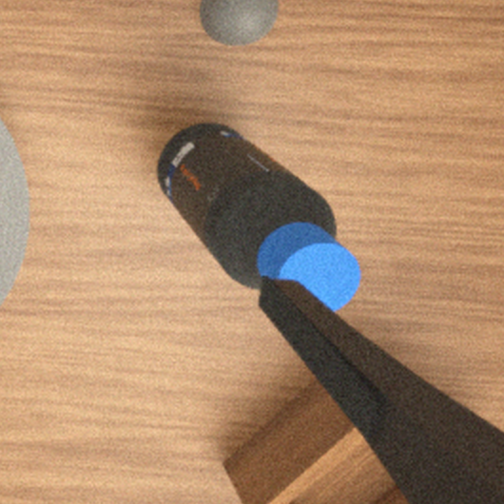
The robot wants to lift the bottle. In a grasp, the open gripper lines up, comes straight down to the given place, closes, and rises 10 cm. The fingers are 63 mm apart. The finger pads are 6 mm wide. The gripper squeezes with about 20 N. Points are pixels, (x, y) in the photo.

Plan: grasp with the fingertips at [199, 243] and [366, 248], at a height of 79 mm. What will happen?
It's held firmly, and lifts cleanly.
